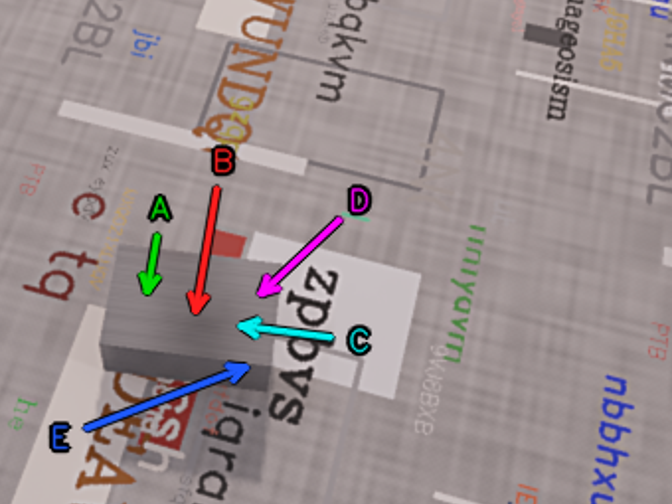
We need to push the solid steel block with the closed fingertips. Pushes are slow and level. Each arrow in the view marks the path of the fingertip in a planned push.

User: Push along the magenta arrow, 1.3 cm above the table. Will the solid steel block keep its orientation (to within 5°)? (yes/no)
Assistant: no
